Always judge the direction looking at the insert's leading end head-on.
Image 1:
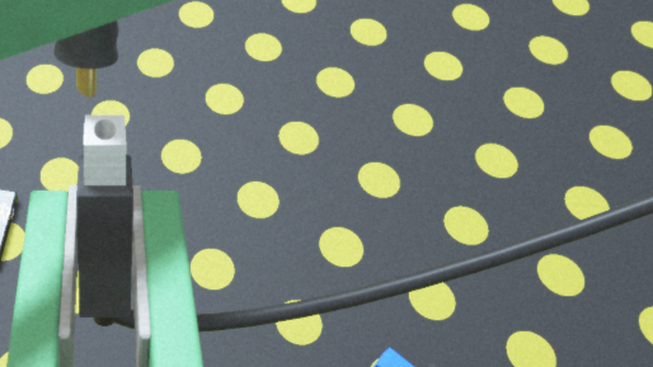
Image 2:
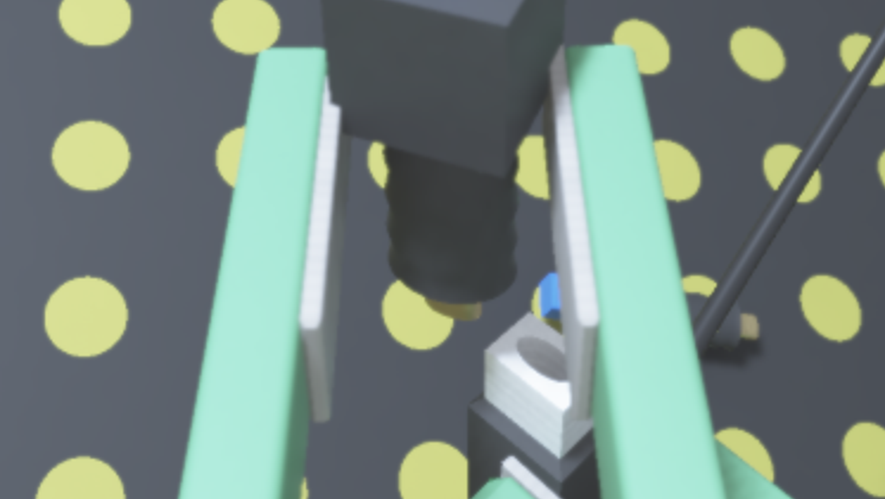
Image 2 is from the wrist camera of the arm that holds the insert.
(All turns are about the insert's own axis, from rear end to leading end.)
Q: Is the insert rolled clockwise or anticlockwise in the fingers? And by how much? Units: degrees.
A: Anticlockwise, 22.4 deg
